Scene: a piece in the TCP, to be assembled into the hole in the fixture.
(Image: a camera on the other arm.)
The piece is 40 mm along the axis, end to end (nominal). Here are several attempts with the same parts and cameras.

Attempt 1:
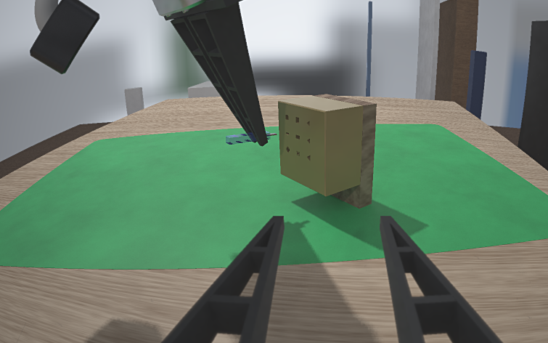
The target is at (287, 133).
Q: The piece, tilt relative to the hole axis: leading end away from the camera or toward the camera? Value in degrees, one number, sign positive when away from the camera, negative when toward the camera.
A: +2

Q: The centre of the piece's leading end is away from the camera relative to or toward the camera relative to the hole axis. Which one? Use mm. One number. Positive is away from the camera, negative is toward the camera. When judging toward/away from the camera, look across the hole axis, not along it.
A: +1

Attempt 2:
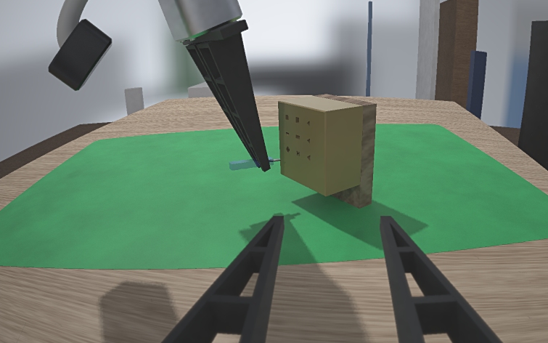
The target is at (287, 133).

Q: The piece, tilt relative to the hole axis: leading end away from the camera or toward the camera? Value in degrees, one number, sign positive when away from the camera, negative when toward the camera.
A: -5

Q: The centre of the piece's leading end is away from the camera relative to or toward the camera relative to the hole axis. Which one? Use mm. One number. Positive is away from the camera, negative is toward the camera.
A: +8

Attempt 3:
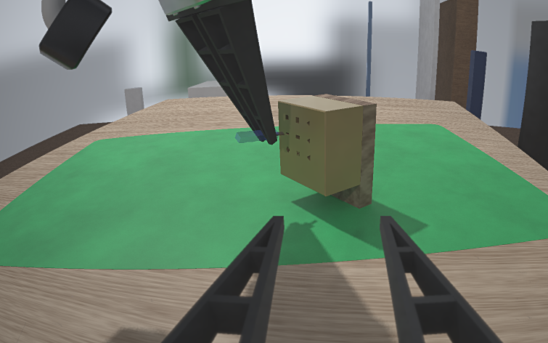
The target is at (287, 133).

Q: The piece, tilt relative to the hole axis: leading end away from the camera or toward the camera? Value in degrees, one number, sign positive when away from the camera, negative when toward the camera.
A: +7

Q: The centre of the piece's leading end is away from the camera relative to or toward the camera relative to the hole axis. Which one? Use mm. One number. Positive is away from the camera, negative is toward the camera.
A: -2

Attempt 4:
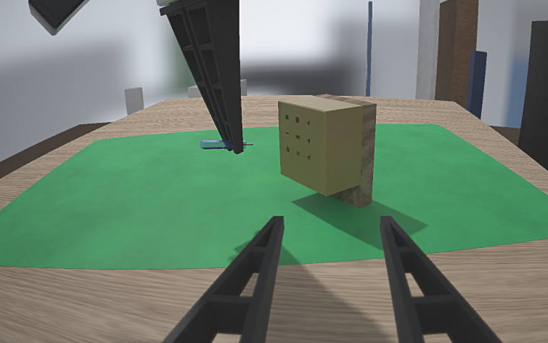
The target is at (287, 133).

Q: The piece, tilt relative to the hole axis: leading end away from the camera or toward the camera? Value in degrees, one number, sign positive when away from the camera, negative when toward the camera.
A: +7

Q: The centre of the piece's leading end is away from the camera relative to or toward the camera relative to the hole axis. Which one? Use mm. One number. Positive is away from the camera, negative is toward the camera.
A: +3

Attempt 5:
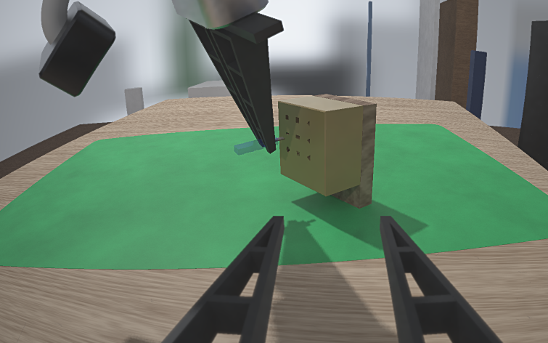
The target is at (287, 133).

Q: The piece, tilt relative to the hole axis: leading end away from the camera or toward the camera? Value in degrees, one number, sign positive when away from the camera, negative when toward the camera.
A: 0

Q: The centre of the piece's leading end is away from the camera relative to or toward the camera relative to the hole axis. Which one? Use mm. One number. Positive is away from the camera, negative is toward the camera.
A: -2

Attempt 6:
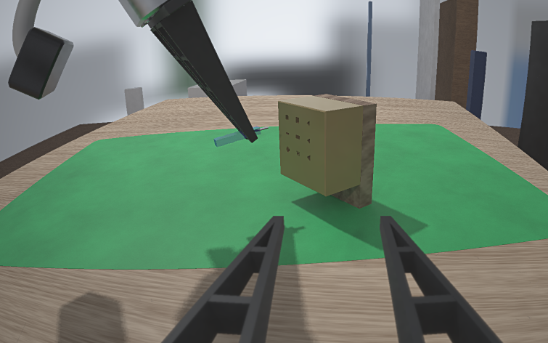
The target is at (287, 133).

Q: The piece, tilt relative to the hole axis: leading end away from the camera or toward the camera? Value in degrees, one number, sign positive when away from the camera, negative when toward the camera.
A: -10

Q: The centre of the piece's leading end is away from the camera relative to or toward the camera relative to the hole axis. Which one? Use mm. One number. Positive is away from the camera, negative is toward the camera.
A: -2

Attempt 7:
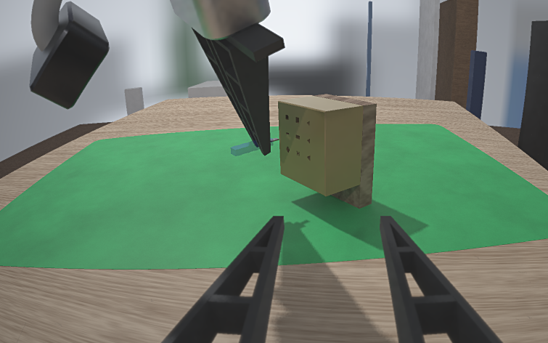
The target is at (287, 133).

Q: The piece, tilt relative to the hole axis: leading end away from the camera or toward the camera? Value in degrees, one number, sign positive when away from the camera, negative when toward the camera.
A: +7

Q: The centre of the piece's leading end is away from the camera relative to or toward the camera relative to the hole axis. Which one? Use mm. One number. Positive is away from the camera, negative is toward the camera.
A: 0

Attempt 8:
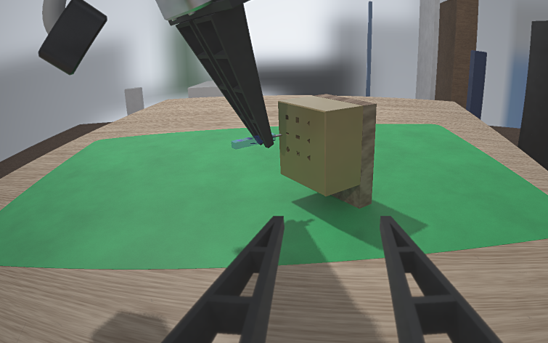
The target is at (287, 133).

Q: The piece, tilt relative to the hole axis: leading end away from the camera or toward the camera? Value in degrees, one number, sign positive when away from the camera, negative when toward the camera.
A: 0

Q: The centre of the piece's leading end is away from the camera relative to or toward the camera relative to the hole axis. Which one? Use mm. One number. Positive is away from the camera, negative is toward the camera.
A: 0
